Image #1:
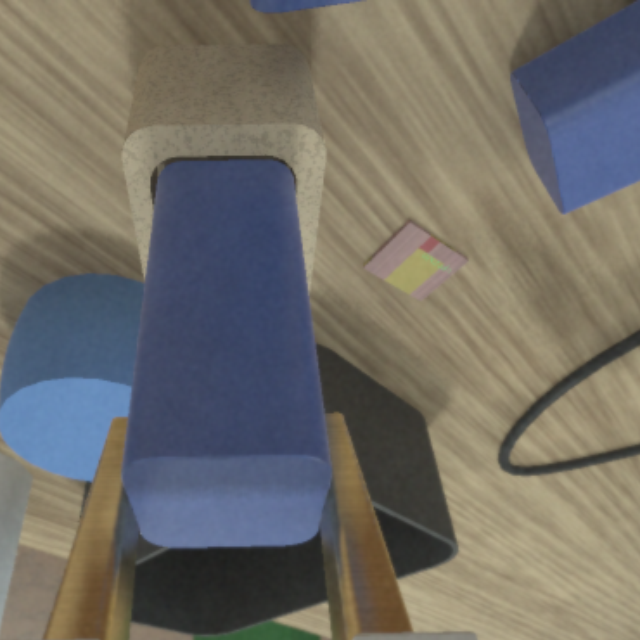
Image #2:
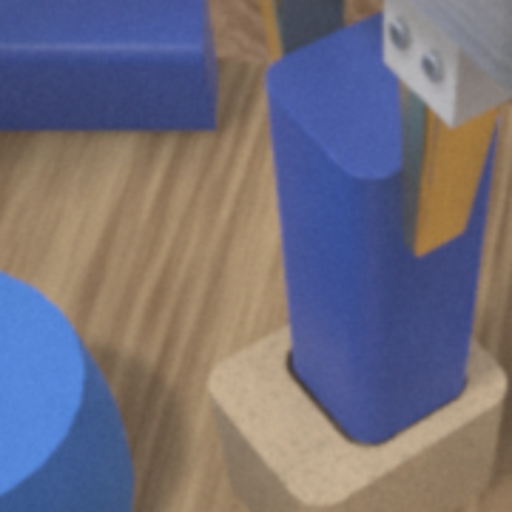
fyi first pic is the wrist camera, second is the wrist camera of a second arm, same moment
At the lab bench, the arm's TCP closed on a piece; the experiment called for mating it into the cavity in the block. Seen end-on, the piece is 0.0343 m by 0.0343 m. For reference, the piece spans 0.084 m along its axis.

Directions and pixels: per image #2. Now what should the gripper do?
It's lined up and straight, so push it straight in.
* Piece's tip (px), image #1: [226, 221]
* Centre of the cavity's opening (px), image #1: [224, 222]
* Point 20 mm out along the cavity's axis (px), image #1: [224, 271]
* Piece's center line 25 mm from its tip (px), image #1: [227, 284]
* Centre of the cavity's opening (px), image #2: [376, 370]
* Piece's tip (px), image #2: [379, 370]
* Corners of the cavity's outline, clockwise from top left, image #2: [272, 355], [391, 288], [480, 384], [360, 459]
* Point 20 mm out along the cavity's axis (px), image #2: [377, 318]
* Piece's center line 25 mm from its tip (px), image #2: [380, 304]
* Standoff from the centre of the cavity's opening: 0.2 mm
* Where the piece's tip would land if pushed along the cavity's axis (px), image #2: [379, 371]
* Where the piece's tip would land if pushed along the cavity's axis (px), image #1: [226, 221]
